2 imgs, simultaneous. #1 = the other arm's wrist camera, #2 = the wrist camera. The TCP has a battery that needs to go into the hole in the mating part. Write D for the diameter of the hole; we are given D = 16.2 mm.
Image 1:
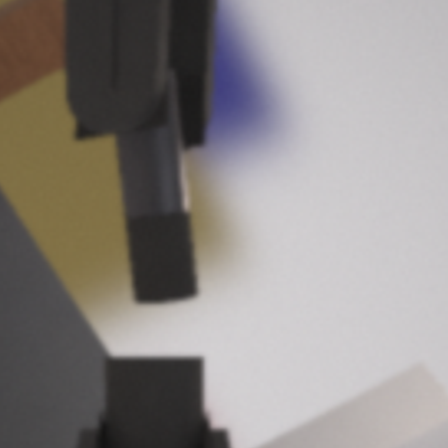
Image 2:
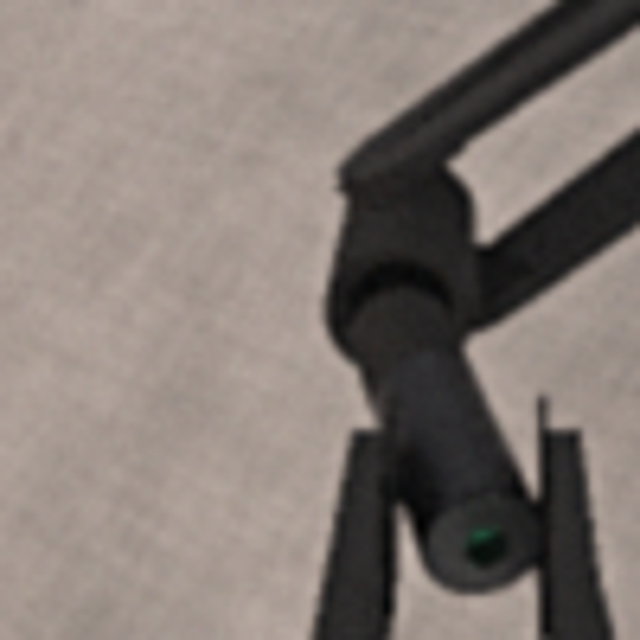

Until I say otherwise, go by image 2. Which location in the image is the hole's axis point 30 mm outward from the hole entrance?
(385, 423)
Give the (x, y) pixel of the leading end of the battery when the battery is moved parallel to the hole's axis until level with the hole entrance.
(404, 293)
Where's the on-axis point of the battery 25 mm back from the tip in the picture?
(437, 427)
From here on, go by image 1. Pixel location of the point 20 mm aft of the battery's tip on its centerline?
(156, 208)
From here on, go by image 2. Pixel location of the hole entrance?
(398, 315)
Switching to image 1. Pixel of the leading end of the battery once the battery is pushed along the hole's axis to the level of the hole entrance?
(166, 356)
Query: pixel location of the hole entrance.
(154, 356)
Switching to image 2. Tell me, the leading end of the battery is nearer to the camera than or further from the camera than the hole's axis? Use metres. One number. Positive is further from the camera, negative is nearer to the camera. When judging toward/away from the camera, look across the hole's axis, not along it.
-0.004
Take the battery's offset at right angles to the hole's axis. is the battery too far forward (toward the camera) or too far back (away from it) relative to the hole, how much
too far forward, 4 mm
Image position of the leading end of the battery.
(399, 334)
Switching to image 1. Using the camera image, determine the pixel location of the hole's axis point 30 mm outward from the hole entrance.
(154, 223)
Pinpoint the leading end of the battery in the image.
(166, 299)
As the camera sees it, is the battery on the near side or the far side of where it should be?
the near side
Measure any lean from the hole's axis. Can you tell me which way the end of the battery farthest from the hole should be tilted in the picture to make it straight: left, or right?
Right
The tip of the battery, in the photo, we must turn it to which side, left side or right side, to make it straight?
left
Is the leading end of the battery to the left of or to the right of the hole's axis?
right
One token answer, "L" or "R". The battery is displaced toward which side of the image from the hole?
R
